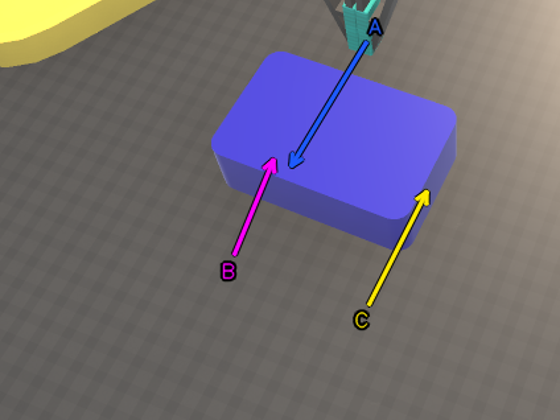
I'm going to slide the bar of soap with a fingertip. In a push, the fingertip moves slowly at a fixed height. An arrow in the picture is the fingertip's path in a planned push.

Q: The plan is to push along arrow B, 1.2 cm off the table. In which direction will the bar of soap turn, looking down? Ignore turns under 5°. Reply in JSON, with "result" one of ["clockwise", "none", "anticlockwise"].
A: {"result": "clockwise"}
